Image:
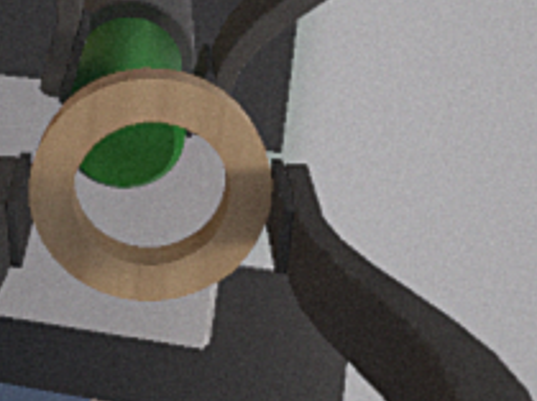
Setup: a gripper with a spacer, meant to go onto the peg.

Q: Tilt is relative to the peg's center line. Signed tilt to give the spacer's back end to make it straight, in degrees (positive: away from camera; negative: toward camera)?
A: +10°
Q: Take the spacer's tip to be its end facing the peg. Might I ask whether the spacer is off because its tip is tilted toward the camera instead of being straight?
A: No
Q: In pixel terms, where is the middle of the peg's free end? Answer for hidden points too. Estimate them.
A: (122,141)
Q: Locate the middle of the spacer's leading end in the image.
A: (150,179)
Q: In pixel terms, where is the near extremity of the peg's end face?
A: (125,95)
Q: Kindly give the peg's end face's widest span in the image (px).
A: 105
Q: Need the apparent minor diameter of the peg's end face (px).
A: 90
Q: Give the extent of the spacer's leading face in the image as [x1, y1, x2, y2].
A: [33, 67, 265, 281]
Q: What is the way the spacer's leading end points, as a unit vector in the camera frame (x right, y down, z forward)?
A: [-0.05, -0.33, 0.94]
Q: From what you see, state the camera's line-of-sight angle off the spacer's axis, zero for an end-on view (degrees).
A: 23
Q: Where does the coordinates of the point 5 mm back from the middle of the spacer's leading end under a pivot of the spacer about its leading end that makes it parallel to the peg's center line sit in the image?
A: (149,194)
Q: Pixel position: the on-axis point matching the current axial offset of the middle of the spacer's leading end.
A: (119,174)
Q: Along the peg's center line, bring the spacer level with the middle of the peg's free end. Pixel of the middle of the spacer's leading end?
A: (151,147)
